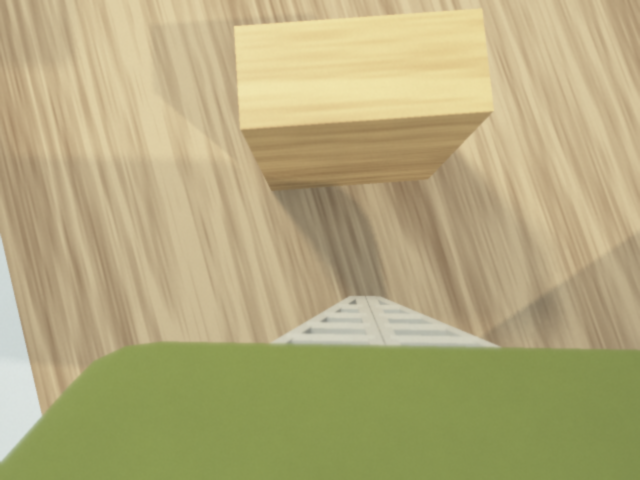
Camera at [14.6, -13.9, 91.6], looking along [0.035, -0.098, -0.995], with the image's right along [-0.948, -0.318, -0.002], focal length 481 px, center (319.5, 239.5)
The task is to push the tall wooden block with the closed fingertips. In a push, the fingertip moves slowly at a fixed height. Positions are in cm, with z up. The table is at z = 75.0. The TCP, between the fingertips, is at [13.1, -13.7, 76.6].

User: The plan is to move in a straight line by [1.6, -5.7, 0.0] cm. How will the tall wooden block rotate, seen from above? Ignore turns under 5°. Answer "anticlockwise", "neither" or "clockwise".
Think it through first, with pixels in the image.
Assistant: The push goes from [364, 314] to [371, 129].
In the image, it goes mostly up.
The center of mass is at [352, 120]. Projected to the push's height, it's at [349, 138].
The push's line passes right of the center of mass.
Pushing up, right of the center of mass, turns it counterclockwise.
Answer: anticlockwise
